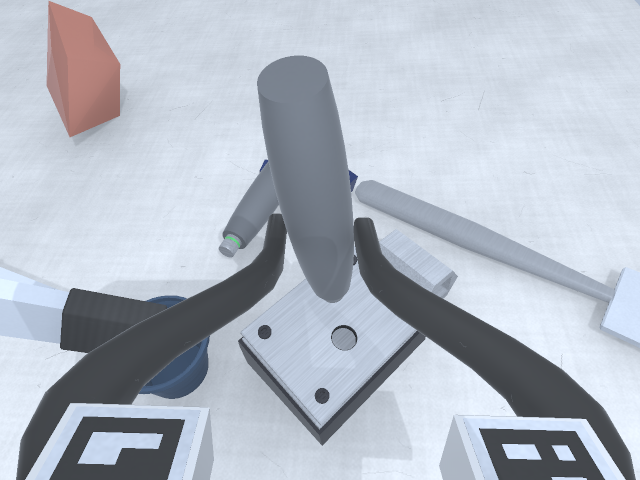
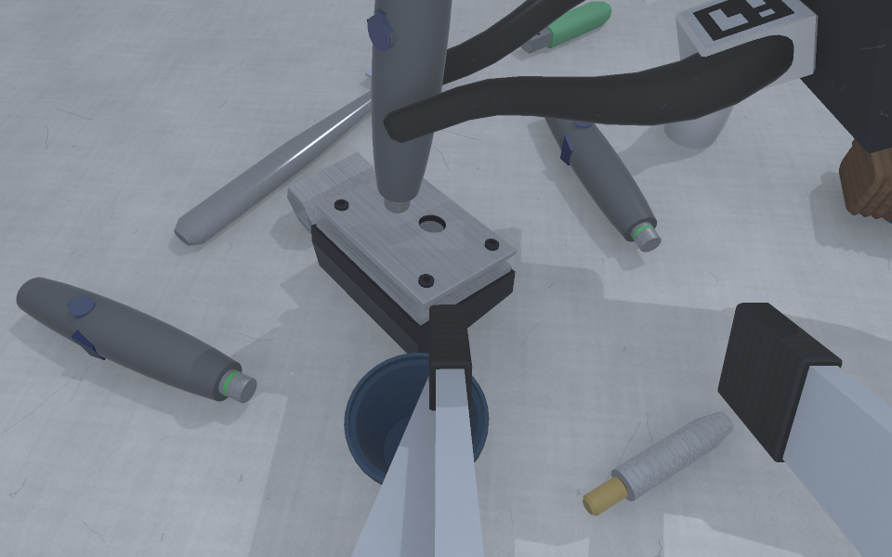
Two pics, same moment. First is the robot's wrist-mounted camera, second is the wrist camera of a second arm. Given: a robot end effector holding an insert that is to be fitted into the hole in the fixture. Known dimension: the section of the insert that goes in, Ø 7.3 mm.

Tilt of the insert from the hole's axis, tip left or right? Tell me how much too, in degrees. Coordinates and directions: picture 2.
0°

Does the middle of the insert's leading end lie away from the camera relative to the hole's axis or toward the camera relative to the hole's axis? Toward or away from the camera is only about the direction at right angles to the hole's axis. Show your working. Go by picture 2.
Picture 2: tip at [396, 204], hole at [432, 223]
Picture 1: tip at [332, 292], hole at [344, 337]
Let g be the gap along the axis, d the offset away from picture 2's camera, and s the offset to the right in picture 2
s ≈ -11.1 mm
In picture 2 it looks 3.8 mm out along the axis: 0.77 g + 0.63 d + 0.03 s = 3.8
In picture 1 it looks -7.6 mm across the axis (right is positive): 0.96 d + 0.29 s = -7.6
Solving: g = 9.1 mm, d = -4.6 mm
Answer: toward

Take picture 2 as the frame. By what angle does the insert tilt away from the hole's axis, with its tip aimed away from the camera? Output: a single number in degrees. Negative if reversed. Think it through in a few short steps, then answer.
If it were straight, the insert would be seen about 52° from end-on
It's seen about 43° from end-on
Its tail end leans 52 - 43 = 9° toward the camera, so its tip points away from the camera
Answer: 9

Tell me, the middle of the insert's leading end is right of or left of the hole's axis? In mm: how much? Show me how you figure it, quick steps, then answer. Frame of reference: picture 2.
Tip at [396, 204], hole at [432, 223]
Gap along the axis ≈ 9.1 mm
Pushed straight in, it lands at [394, 228]
Its miss has a component of 37.0 px left
Scale that way ≈ 3.34 px/mm
Offset = 37.0 / 3.34 = 11.1 mm
Answer: left, 11.1 mm
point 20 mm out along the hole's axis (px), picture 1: [351, 313]
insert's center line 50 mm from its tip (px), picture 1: [314, 194]
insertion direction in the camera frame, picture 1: [-0.05, 0.53, 0.85]
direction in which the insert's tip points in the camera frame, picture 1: [0.12, 0.53, 0.84]
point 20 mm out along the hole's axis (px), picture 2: [441, 168]
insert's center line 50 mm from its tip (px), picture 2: [410, 45]
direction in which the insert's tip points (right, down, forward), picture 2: [-0.13, 0.57, 0.81]
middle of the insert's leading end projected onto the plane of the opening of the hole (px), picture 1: [330, 304]

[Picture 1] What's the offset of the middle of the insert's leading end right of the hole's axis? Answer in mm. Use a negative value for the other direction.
-6.9
